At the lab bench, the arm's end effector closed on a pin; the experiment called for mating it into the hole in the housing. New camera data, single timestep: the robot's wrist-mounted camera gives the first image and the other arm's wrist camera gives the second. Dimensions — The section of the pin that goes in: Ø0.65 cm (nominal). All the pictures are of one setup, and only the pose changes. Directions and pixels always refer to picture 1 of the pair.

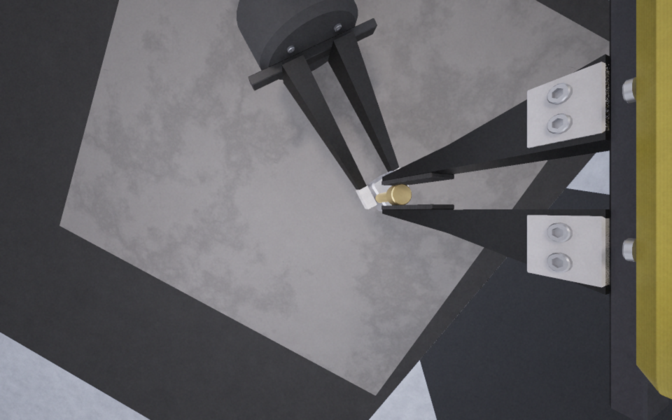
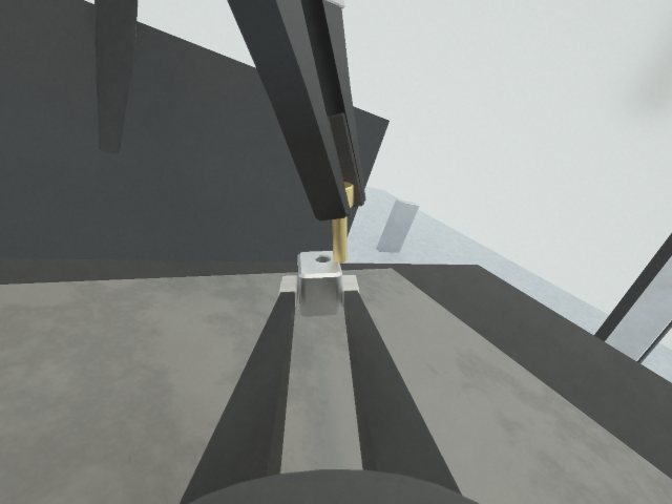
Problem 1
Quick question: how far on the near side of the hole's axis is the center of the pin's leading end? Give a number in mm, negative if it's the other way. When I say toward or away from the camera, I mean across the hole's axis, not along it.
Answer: 8.5

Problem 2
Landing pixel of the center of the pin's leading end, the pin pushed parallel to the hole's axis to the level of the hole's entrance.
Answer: (379, 198)

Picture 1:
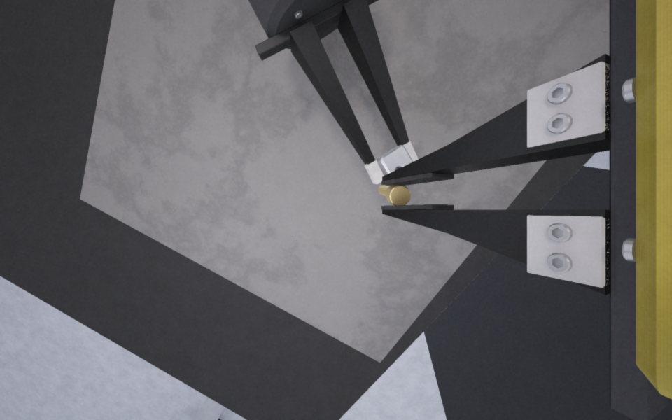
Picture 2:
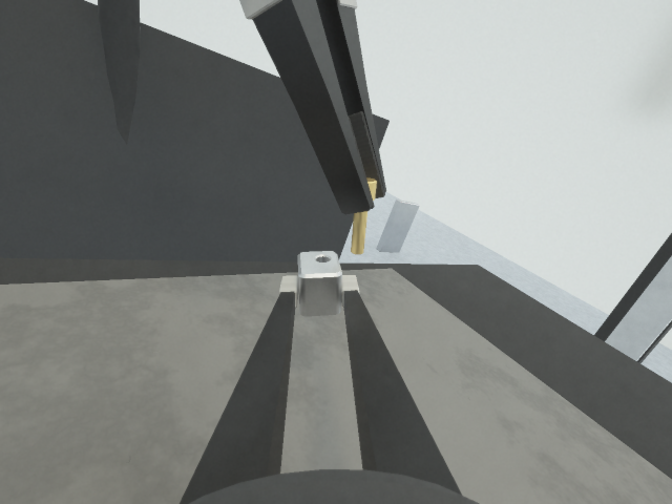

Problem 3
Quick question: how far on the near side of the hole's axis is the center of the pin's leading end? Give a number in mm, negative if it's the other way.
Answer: 13.5

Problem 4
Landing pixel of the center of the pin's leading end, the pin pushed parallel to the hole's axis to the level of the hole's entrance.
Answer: (382, 189)

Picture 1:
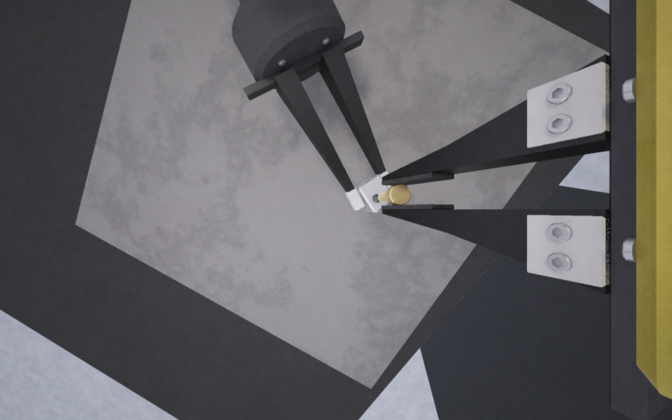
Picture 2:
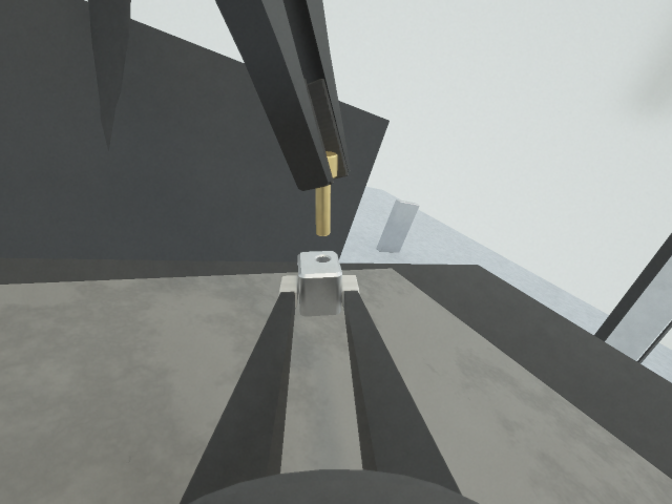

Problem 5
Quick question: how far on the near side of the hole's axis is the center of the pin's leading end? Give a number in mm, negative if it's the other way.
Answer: 0.0

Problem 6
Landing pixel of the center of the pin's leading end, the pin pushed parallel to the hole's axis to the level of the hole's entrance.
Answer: (377, 198)

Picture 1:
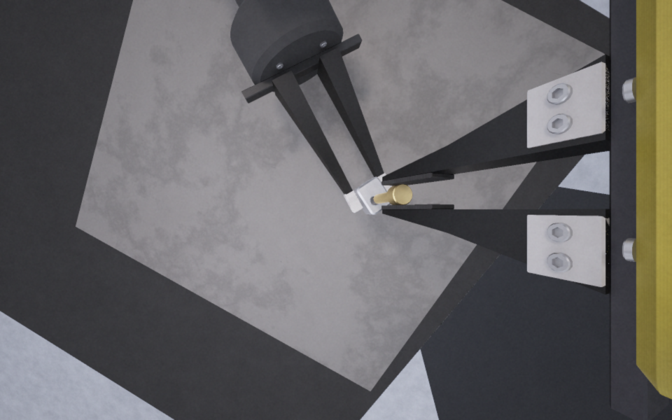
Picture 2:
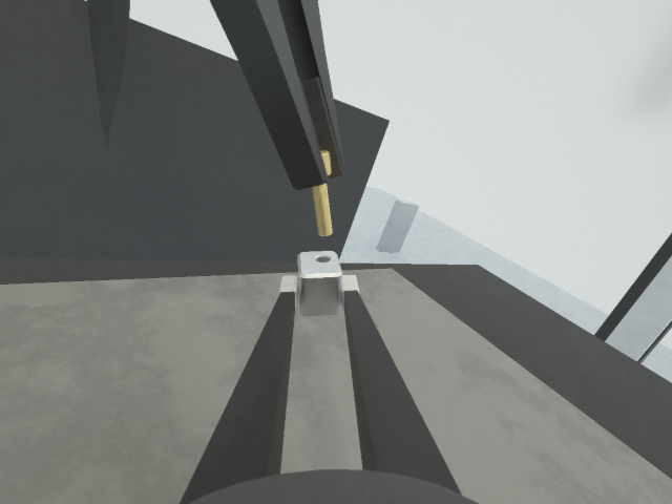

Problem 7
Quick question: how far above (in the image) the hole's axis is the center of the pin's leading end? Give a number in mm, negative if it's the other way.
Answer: 0.6

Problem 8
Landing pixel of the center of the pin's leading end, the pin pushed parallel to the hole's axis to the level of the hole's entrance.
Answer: (372, 199)
